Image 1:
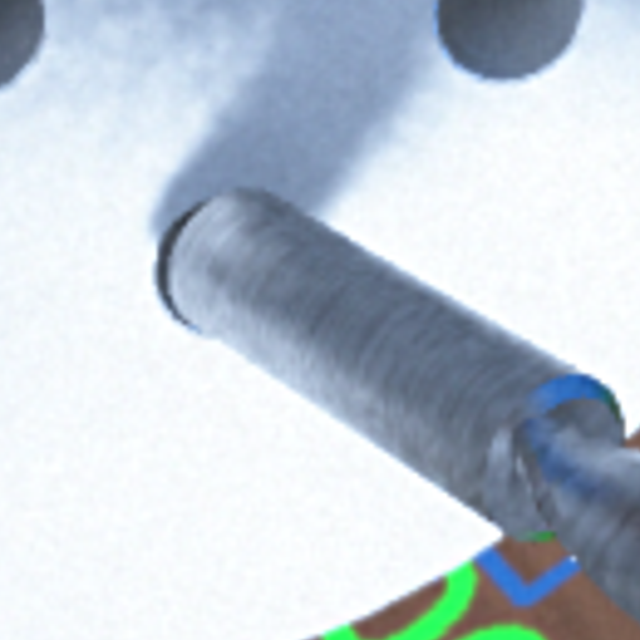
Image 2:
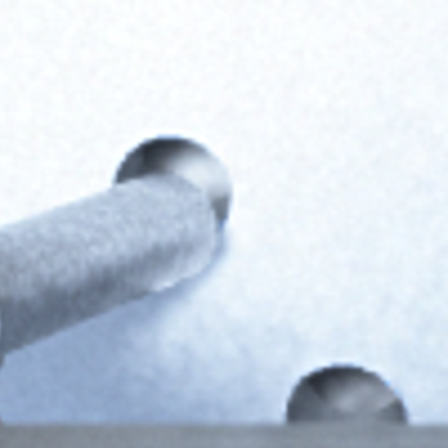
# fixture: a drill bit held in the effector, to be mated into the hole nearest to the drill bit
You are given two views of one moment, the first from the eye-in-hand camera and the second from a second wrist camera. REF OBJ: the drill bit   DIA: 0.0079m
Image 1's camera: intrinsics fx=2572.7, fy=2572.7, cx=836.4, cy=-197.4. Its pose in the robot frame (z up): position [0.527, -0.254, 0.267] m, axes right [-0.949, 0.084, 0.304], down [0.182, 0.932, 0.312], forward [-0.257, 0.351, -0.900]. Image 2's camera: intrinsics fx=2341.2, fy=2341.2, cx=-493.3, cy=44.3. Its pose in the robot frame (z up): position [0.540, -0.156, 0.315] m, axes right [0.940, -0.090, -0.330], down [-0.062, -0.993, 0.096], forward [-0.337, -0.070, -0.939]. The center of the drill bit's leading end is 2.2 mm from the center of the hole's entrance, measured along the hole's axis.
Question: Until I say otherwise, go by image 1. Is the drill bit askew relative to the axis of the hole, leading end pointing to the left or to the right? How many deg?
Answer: Left, 21 degrees
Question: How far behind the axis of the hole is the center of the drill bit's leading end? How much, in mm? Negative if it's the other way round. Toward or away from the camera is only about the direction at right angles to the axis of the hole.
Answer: -2
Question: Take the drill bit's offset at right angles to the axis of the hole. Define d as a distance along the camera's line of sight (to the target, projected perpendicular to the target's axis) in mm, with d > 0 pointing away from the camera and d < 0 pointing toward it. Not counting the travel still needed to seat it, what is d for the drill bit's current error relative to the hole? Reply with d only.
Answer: -2
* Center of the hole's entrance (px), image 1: (233, 267)
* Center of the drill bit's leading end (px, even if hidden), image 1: (228, 255)
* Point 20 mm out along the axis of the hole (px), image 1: (295, 446)
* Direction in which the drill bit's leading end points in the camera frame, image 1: [-0.67, -0.19, 0.72]
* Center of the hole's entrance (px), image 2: (170, 192)
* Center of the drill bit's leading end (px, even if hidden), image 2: (172, 223)
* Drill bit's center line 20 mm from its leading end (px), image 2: (25, 280)
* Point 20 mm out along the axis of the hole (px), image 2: (132, 252)
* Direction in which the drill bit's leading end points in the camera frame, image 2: [0.69, -0.14, 0.71]
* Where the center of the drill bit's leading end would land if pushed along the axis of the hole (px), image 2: (176, 217)
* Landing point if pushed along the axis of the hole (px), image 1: (222, 239)
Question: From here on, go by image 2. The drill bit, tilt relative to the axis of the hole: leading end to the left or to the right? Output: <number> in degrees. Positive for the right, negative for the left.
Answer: 21
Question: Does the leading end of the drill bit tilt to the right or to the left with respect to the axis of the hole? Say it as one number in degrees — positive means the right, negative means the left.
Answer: 21
